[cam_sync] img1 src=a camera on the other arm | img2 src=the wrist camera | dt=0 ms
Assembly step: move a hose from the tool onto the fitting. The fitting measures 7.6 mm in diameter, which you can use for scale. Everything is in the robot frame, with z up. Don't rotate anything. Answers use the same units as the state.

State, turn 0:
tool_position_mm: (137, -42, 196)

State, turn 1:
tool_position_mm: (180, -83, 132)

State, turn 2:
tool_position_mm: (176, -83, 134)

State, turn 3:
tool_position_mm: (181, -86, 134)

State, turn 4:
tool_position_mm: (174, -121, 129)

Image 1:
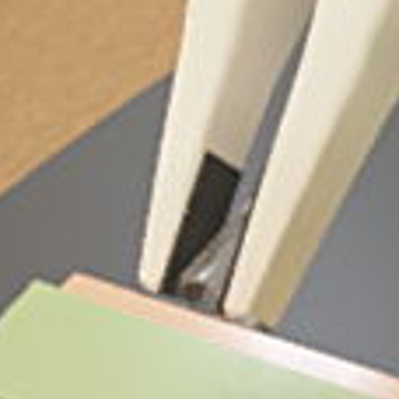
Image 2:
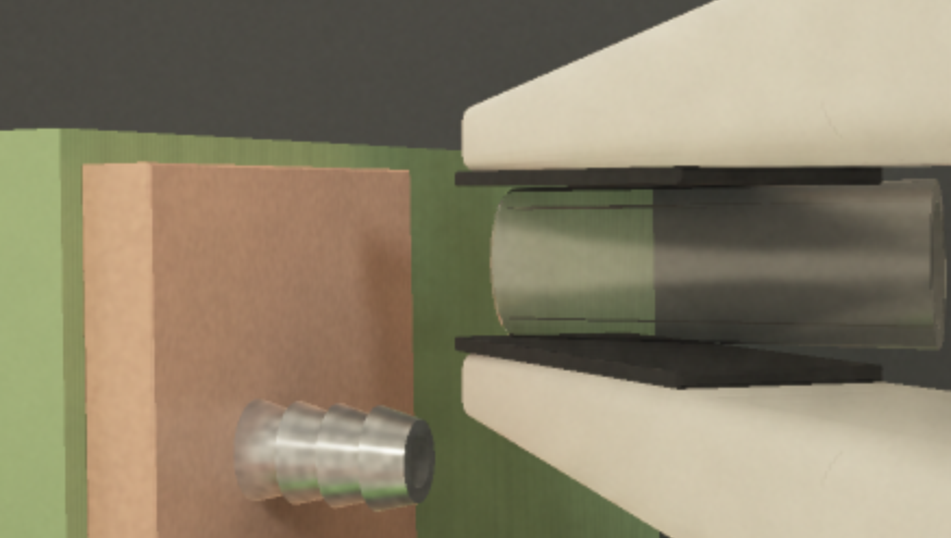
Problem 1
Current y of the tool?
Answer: -121

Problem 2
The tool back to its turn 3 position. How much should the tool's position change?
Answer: (7, 35, 5)

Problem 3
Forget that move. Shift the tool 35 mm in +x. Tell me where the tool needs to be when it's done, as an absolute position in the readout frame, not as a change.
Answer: (209, -121, 129)
